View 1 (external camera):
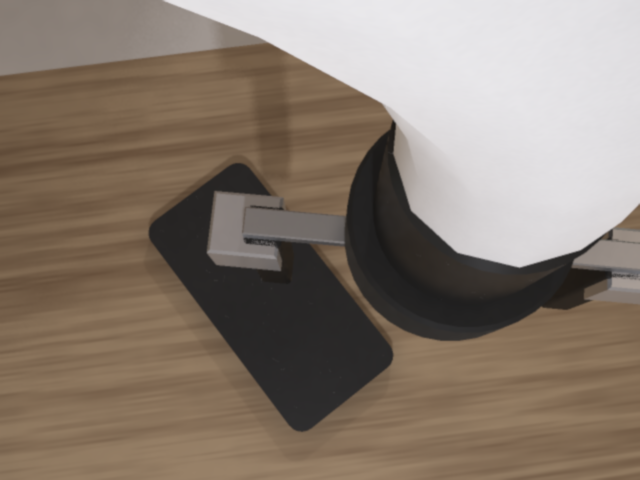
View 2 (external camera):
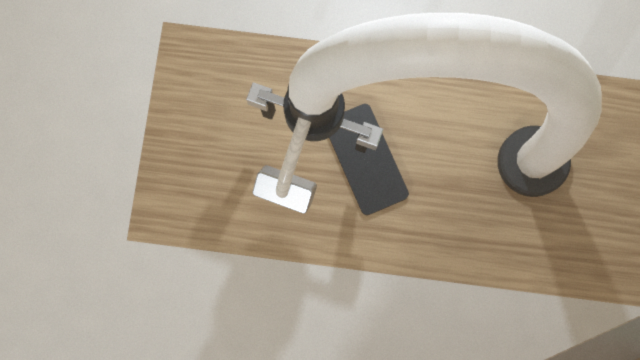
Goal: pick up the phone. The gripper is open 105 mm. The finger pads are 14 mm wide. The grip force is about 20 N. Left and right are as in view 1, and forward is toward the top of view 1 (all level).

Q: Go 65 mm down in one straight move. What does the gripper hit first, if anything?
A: Nothing
